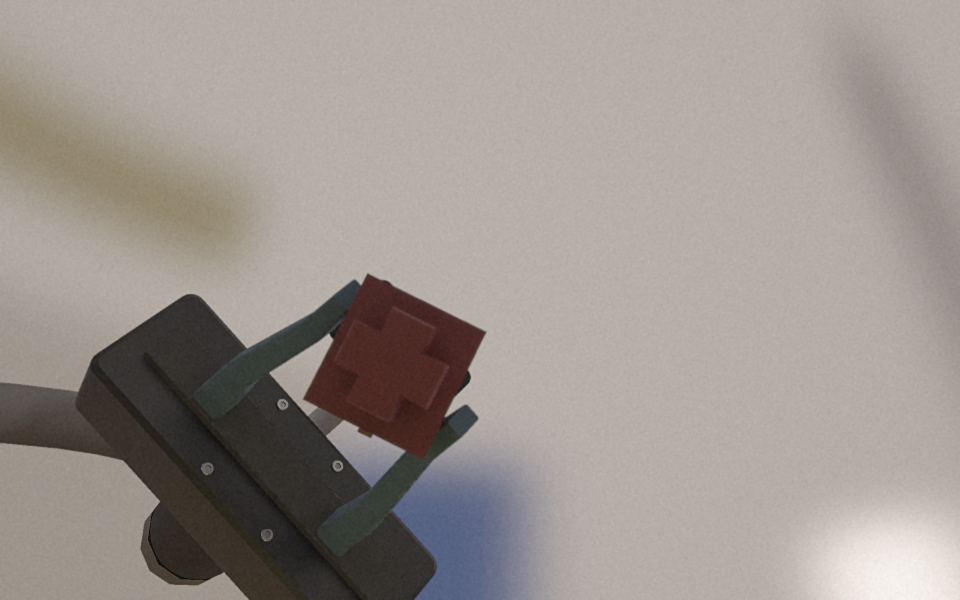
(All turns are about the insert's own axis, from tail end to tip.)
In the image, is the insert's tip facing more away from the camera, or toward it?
Toward
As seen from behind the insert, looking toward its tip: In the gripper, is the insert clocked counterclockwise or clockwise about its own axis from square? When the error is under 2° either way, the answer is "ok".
Clockwise
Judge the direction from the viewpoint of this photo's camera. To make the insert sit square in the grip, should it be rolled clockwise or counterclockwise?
Clockwise
